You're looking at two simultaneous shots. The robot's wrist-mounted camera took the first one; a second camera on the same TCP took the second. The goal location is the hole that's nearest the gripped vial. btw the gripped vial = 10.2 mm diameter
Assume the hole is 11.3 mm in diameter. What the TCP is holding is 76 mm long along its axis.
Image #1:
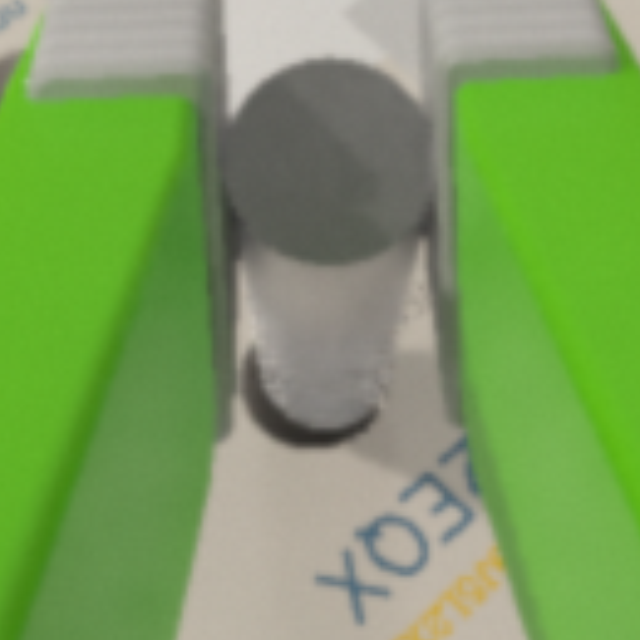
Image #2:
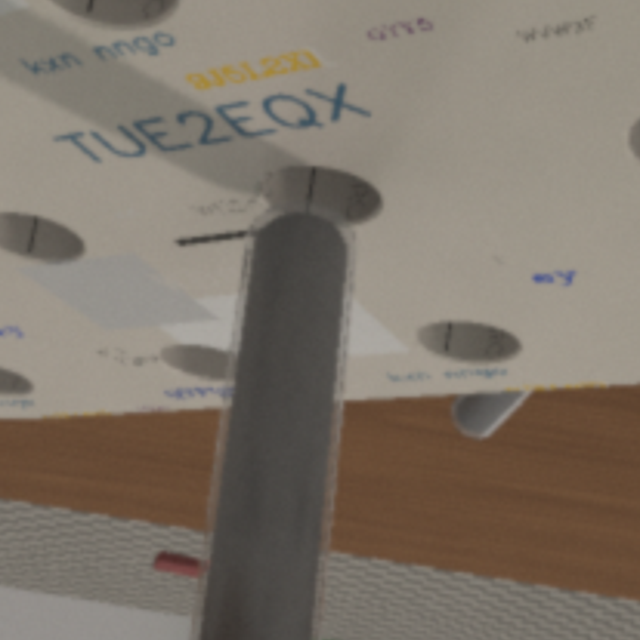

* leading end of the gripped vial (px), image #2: (302, 235)
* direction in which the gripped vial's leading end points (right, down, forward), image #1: [-0.03, 0.24, 0.97]

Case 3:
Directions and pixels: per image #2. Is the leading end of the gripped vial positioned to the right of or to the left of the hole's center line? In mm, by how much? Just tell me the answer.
left, 1.0 mm
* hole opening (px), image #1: (314, 380)
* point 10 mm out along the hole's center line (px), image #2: (303, 296)
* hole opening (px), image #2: (318, 197)
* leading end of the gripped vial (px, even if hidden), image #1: (326, 364)

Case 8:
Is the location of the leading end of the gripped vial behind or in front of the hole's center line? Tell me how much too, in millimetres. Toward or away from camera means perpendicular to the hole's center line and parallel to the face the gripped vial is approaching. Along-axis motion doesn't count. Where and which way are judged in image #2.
in front, 0.7 mm

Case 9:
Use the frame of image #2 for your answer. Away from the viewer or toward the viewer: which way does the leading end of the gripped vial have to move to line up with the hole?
away
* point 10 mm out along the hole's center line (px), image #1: (311, 328)
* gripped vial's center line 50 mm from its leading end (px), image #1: (328, 254)
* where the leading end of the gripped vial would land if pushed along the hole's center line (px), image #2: (309, 192)

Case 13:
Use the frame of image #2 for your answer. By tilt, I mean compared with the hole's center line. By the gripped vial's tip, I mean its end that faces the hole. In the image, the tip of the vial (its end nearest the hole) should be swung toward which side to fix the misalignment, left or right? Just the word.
right

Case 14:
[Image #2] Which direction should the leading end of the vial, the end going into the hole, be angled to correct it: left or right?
right
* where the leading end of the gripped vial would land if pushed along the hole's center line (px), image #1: (327, 386)

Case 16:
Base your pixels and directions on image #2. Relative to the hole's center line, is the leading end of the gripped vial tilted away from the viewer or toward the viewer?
away
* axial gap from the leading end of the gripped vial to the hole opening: 4.4 mm
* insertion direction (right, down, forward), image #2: [0.17, -0.96, 0.24]
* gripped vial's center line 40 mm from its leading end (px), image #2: (257, 620)

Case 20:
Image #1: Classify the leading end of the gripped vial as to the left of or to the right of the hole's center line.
right

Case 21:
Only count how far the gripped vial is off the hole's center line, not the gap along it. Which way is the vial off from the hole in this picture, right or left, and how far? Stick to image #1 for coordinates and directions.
Right, 1.0 mm
